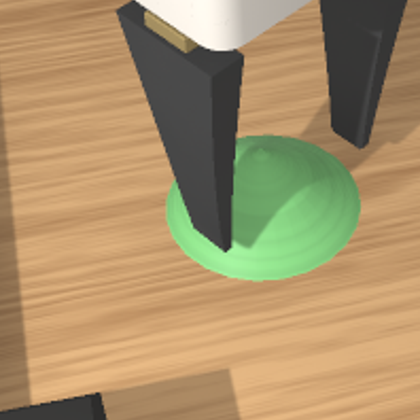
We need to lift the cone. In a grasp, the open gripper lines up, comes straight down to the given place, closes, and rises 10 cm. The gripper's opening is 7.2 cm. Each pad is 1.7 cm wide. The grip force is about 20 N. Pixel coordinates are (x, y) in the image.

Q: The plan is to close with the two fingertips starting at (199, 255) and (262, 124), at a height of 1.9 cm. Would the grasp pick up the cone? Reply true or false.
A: false
